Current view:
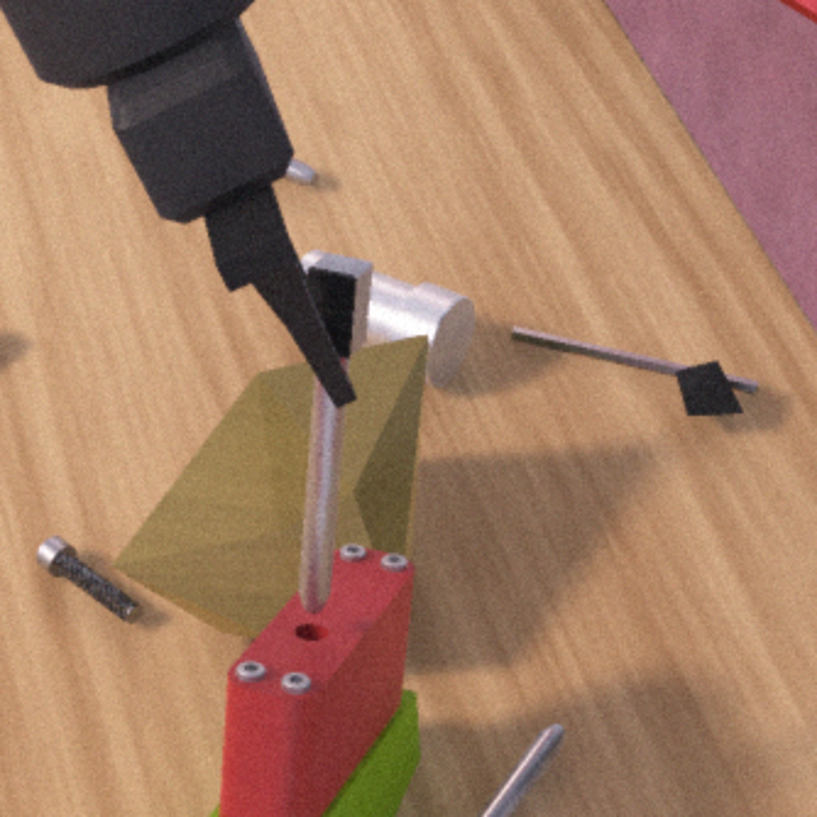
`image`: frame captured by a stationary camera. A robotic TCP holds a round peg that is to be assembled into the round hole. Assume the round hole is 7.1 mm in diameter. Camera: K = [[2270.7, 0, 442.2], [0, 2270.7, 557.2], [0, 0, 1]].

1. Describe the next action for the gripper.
It's lined up and straight, so guide it straight in.
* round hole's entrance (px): x=311, y=632
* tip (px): x=313, y=609
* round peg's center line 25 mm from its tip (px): x=321, y=501
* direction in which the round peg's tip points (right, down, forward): [-0.10, 0.89, 0.45]
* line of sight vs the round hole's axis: 61 degrees
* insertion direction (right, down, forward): [-0.10, 0.89, 0.45]
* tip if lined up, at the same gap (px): x=313, y=608
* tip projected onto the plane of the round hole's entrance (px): x=311, y=632
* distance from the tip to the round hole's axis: 0.1 mm
